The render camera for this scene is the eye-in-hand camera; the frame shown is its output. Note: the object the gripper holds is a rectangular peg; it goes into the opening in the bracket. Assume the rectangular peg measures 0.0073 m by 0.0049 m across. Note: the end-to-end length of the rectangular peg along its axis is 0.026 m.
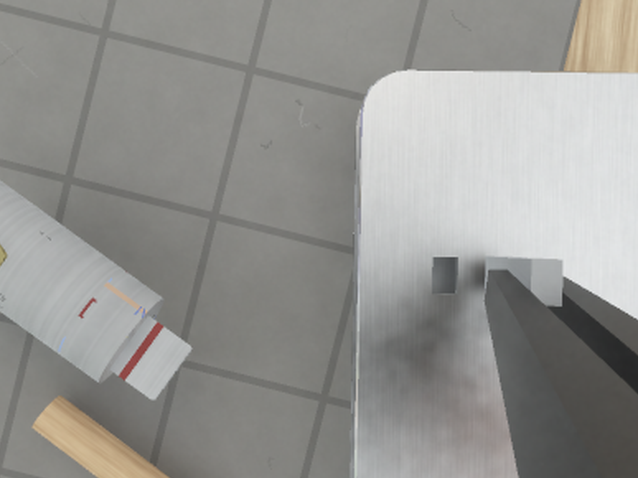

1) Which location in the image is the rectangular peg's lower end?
(497, 274)
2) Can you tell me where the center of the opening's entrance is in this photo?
(445, 275)
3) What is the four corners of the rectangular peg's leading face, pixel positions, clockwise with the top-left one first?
(485, 256), (510, 256), (509, 293), (484, 293)
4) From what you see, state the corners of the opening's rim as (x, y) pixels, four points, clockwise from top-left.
(432, 256), (458, 257), (457, 294), (431, 294)
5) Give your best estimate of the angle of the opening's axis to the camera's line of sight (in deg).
12.3
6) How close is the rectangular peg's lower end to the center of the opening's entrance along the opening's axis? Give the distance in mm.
Can't tell exactly when looking along the axis: about 0 to 14 mm. A side view would help.
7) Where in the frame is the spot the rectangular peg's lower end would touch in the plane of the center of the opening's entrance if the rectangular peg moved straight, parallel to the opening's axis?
(490, 273)
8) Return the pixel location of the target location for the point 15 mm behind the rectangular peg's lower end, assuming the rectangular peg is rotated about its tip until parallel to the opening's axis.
(523, 278)
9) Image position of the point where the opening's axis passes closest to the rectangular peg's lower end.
(449, 276)
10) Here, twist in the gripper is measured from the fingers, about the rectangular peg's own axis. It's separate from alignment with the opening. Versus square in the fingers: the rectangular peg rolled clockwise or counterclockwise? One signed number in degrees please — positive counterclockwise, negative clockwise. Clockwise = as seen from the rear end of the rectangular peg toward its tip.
0.0
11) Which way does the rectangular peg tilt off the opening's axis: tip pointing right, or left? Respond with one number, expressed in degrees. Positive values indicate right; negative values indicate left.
0.0
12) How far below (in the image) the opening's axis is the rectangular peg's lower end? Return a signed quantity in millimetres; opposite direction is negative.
-0.4
